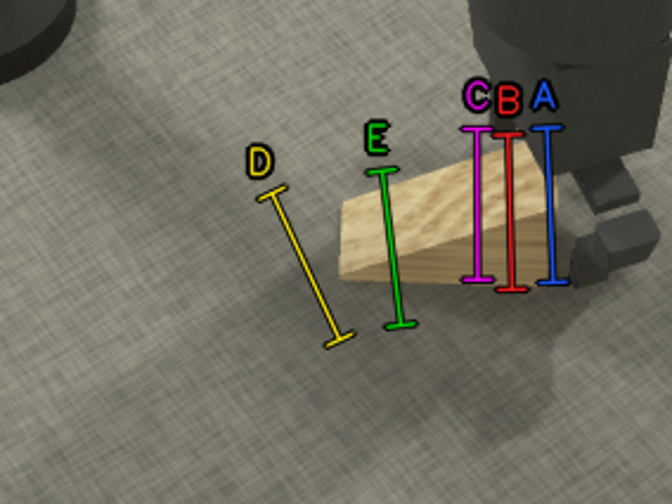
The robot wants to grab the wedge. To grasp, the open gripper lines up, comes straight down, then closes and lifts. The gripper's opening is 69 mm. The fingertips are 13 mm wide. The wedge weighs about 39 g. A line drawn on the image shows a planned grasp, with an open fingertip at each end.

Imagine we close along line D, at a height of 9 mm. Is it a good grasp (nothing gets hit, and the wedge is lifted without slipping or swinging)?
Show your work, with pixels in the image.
Open fingertips: [272, 193] and [339, 339]
Way in: clear.
Between the pads: nothing. They close 14 mm to the side of it.
Answer: No.
